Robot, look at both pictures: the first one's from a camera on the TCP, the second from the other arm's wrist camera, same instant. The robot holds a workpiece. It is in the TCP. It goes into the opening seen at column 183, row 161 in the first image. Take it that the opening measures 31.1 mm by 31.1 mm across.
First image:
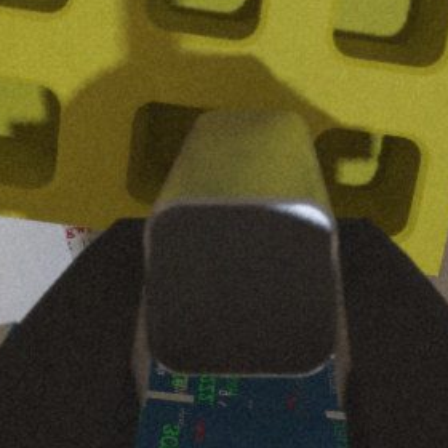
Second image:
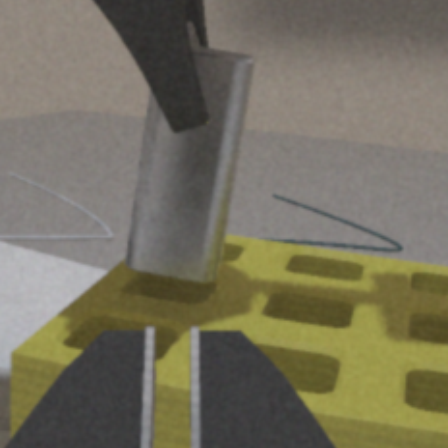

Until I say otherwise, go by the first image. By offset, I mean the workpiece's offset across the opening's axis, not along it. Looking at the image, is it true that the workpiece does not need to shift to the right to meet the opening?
Yes

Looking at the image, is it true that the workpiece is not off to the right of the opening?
No

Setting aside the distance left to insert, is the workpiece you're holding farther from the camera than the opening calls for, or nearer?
Nearer

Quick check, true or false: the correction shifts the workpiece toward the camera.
False

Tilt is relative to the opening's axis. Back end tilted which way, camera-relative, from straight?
Toward the camera.

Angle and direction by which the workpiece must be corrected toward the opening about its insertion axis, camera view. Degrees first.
8° clockwise

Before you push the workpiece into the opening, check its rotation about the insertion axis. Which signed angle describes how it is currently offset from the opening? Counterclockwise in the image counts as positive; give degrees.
+8°
